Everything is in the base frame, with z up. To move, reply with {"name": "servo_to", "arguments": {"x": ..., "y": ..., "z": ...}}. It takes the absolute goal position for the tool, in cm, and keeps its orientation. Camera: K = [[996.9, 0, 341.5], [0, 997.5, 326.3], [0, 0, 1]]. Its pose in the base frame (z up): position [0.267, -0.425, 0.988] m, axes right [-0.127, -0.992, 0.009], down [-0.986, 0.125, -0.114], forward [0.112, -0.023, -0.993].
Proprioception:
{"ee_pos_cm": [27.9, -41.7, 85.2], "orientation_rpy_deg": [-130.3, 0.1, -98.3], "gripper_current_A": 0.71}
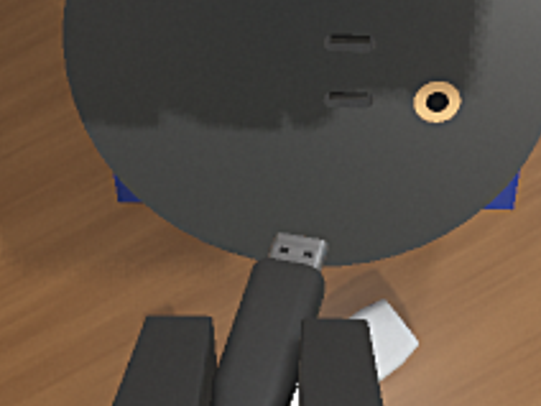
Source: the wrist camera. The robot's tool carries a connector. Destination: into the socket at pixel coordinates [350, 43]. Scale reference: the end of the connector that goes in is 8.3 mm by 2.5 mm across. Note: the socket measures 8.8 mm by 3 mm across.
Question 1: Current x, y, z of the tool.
[27.9, -41.7, 85.2]
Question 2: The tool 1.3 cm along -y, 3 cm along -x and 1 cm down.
{"name": "servo_to", "arguments": {"x": 24.9, "y": -43.0, "z": 84.2}}
